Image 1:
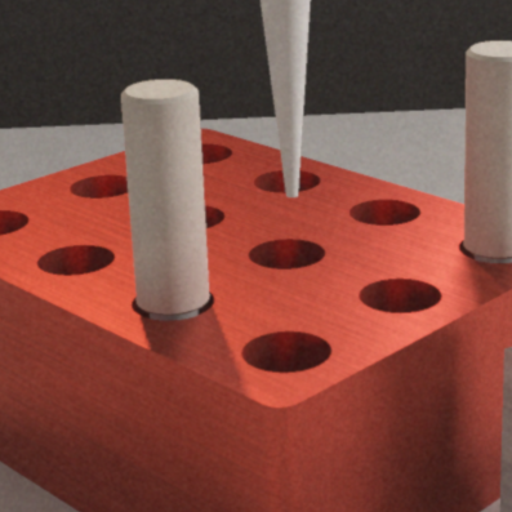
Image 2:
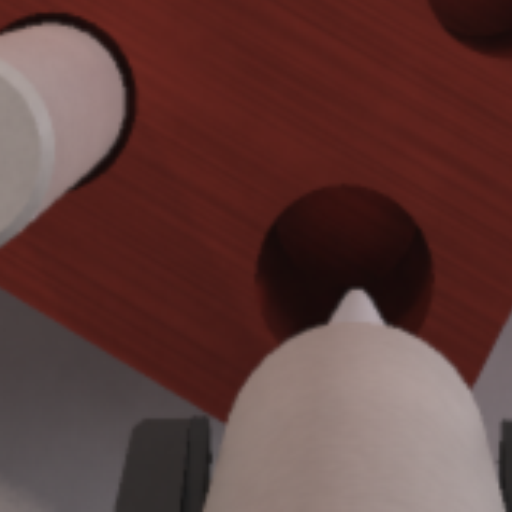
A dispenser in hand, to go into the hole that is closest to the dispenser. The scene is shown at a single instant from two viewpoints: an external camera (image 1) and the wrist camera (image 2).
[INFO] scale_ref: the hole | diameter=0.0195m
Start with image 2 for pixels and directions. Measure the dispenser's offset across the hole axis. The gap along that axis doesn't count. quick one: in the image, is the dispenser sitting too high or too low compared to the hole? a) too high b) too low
a
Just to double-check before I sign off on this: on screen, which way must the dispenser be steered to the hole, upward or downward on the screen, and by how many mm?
Downward, 3.6 mm
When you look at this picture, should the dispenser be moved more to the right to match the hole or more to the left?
left
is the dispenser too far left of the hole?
no
